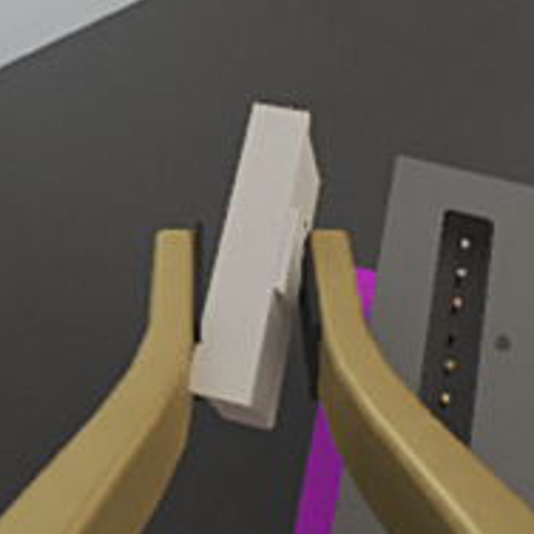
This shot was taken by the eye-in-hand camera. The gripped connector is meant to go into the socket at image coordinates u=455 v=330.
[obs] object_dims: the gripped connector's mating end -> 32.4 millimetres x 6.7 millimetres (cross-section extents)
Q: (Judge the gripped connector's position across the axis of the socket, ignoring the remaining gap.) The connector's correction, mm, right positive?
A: 24.8 mm
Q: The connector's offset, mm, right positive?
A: -24.8 mm
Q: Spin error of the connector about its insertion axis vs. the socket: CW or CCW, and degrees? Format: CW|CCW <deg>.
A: CCW 2
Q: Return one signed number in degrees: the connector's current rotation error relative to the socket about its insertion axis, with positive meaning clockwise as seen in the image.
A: -2
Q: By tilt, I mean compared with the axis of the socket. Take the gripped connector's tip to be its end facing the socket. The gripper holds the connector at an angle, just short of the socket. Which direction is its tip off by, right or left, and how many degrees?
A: Right, 5 degrees
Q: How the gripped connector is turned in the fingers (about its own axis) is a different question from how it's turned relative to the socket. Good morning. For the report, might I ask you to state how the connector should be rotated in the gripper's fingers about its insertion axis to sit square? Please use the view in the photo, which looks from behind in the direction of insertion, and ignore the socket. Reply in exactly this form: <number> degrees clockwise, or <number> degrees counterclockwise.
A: 15 degrees counterclockwise
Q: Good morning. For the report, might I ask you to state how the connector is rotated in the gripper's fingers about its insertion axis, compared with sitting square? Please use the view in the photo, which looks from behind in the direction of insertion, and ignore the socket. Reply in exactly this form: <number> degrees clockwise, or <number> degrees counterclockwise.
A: 15 degrees clockwise
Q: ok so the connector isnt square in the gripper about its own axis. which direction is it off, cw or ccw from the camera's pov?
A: cw
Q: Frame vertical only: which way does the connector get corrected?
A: Toward the bottom
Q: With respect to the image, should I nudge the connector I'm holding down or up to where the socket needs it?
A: down
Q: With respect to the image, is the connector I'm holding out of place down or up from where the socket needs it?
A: up
